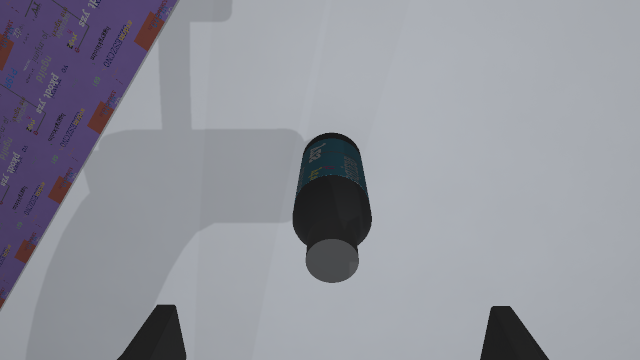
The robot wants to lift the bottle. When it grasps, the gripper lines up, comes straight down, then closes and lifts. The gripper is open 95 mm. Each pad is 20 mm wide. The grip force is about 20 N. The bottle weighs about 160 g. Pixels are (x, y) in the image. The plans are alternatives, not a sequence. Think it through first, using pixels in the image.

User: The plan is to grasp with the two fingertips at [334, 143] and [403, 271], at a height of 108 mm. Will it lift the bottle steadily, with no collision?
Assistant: Way in: clear.
The fingers overlap it by 6 mm from their tips.
They meet a corner or a slope.
That's too steep for friction to hold.
Answer: No

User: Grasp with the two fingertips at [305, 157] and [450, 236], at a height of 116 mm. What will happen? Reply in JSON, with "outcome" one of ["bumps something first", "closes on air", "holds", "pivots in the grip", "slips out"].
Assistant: Way in: clear.
Between the pads: nothing. They close 10 mm to the side of it.
Answer: {"outcome": "closes on air"}
